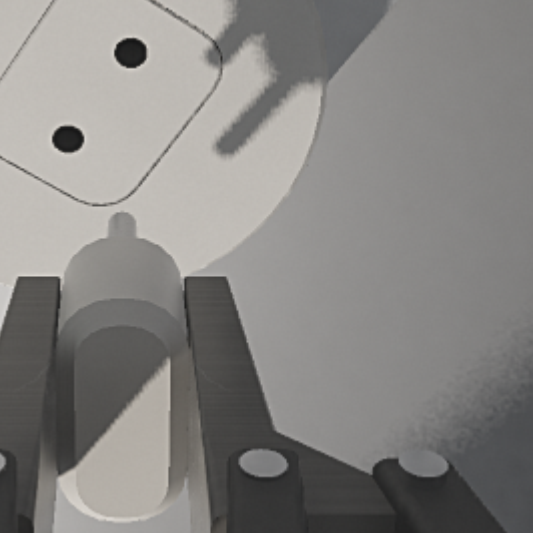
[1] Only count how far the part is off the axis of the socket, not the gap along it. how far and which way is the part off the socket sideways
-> 4 mm right

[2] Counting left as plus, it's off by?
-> -4 mm

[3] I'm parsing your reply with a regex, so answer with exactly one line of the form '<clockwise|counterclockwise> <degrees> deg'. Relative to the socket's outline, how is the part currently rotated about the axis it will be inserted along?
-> counterclockwise 33.7 deg

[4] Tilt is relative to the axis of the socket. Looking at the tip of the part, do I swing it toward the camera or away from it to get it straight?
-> Toward

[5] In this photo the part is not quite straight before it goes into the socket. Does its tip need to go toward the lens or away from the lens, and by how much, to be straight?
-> Toward the lens, 10.1°

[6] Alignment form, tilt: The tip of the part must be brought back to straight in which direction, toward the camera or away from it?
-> The tip must be brought back 10.1° toward the camera.

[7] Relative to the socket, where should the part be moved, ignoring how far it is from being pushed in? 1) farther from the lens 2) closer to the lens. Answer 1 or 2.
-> 2
